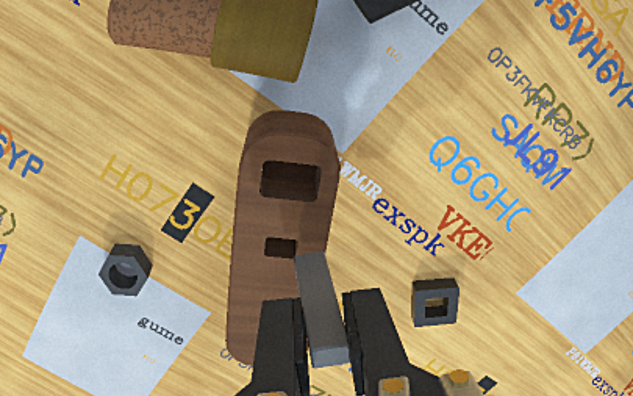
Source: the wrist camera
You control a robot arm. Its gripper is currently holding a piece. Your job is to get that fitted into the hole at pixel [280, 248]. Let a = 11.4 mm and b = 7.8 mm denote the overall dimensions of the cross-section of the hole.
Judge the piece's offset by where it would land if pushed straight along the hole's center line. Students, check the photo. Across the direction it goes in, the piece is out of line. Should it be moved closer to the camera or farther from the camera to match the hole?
Closer

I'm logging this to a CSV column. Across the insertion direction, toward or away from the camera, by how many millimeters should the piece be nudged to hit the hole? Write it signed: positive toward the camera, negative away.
2.8

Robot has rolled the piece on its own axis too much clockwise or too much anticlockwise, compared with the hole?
anticlockwise

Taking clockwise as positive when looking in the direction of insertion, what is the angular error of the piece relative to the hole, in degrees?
-14°

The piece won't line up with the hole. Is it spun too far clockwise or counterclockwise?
It's spun 14° too far counterclockwise.

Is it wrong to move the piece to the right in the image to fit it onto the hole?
Yes

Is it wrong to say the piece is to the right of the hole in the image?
No

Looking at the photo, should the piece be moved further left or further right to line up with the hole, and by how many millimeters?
Further left, 9.9 mm

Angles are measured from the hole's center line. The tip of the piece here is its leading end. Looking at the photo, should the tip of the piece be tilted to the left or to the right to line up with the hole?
To the right.
